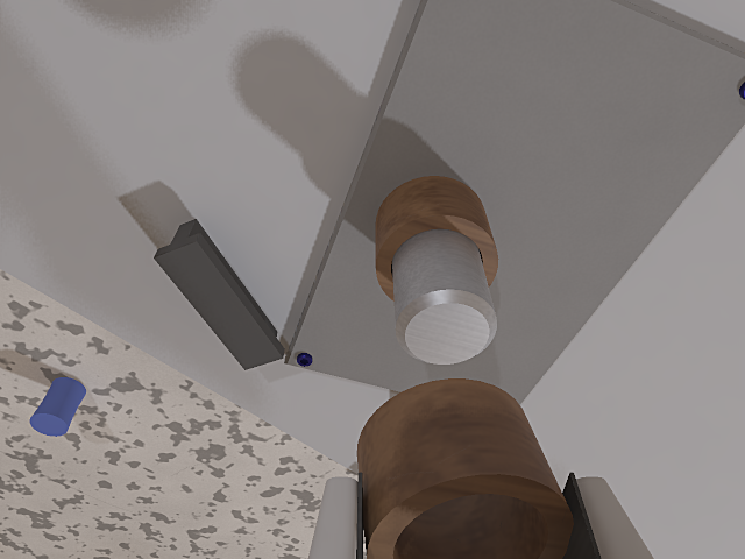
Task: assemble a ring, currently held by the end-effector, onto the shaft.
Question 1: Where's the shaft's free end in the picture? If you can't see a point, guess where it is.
(447, 335)

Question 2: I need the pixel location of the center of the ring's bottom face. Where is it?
(443, 445)

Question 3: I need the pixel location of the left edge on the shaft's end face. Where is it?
(405, 340)

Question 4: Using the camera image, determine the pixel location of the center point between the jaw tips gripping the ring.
(460, 501)

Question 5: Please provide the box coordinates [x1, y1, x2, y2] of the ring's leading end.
[357, 377, 527, 503]

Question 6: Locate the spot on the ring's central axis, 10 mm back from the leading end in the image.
(456, 494)

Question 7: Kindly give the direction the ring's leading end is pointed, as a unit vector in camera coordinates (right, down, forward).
[-0.10, -0.50, 0.86]

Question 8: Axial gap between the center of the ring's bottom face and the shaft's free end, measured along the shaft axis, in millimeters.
26.7 mm

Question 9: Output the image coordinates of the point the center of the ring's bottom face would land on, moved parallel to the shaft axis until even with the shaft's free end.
(430, 334)

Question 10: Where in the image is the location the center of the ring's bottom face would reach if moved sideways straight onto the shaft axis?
(463, 445)

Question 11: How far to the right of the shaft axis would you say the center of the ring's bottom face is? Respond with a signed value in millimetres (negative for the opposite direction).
-3.4

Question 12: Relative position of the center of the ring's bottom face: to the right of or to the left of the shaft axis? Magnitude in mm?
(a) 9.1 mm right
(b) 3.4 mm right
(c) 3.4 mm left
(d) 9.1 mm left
c

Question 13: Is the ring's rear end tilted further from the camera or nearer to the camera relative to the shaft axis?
Nearer

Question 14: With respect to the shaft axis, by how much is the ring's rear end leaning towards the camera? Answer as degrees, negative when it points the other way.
7

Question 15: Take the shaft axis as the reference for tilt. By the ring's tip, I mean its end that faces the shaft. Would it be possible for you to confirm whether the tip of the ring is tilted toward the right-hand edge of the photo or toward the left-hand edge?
It is tilted toward the left-hand edge.

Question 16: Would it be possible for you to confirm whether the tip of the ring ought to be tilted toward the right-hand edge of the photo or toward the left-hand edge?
It ought to be tilted toward the right-hand edge.

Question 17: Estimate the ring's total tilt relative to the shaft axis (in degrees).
10
